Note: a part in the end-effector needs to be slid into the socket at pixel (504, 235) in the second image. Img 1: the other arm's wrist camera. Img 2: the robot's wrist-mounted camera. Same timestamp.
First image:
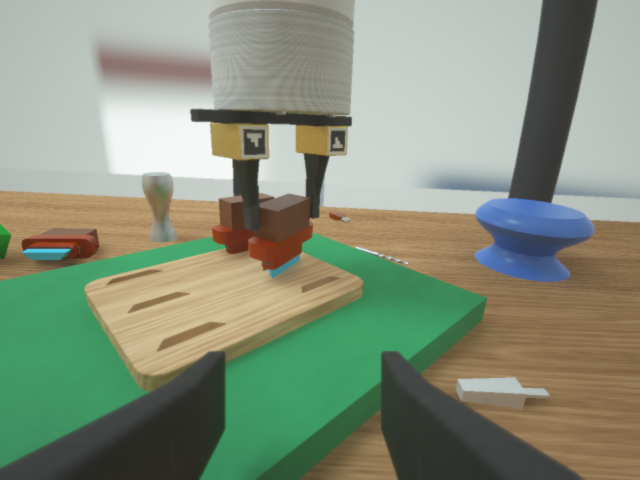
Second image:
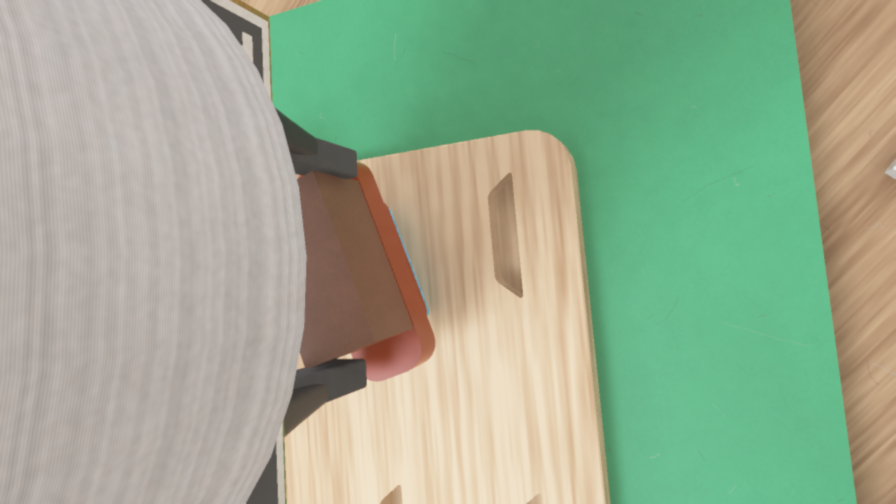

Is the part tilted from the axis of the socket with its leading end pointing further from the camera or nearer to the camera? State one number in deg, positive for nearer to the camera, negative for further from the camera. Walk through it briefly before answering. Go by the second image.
Leading end at (399, 264)
30 mm back along its center line: (346, 267)
If it were straight, that would be at (340, 264)
The difference has a component of 5.7 px nearer to the camera
At about 3.84 px/mm, that's 5.7 / 3.84 = 1.5 mm
Its rear end leans asin(1.5 / 30) = 3° that way, so its leading end points further from the camera
=> -3
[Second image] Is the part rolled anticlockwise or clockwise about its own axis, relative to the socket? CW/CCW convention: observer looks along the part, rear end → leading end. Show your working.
Across its leading end, its midline runs from (381, 214) to (419, 314)
Matched to the socket, that would run from (395, 210) to (404, 317)
So it's rolled about 17° anticlockwise
=> Anticlockwise
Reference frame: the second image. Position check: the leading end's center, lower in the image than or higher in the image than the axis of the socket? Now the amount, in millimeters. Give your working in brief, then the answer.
Leading end at (399, 264), socket at (504, 235)
Gap along the axis ≈ 0.9 mm
Pushed straight in, it lands at (401, 263)
Its miss has a component of 33.0 px toward the bottom of the picture
Scale that way ≈ 3.77 px/mm
Offset = 33.0 / 3.77 = 8.8 mm
=> Lower, 8.8 mm
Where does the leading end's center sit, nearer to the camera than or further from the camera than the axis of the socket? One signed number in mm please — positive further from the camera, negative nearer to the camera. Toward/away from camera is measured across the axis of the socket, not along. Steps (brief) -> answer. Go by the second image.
The second image: leading end at (399, 264), socket at (504, 235)
The first image: leading end at (282, 267), socket at (319, 283)
Let g be the gap along the axis, d the offset away from the second image's camera, and s the offset downward in the second image
s ≈ 8.8 mm
In the second image it looks 26.9 mm out along the axis: 0.28 g + 0.95 d - 0.1 s = 26.9
In the first image it looks 8.8 mm out along the axis: 0.89 g + 0.36 d - 0.27 s = 8.8
Solving: g = 0.8 mm, d = 29.0 mm
=> 29.0
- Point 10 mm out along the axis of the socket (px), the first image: (319, 268)
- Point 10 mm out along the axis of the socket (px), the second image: (492, 234)
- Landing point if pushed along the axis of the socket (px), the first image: (282, 269)
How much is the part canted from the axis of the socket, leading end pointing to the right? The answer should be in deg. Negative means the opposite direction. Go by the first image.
-1
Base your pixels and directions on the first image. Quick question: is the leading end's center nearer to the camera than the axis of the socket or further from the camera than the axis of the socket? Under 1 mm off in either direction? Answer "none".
Further
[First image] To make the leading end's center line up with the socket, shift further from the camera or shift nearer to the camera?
Nearer
